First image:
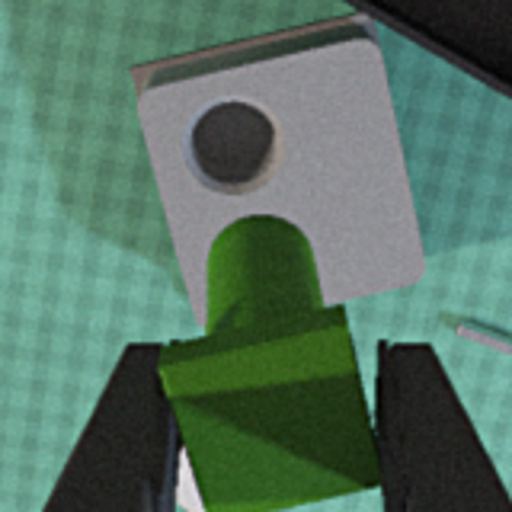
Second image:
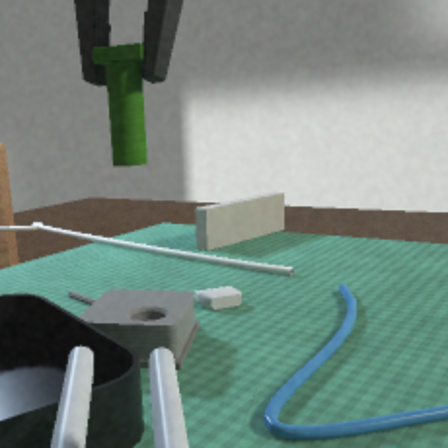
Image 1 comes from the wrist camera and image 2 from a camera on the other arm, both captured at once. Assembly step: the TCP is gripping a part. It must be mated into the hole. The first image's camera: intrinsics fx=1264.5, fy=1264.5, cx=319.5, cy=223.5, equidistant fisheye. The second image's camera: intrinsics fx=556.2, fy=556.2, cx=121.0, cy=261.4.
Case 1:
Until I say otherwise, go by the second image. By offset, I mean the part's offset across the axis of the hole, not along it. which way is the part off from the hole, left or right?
left
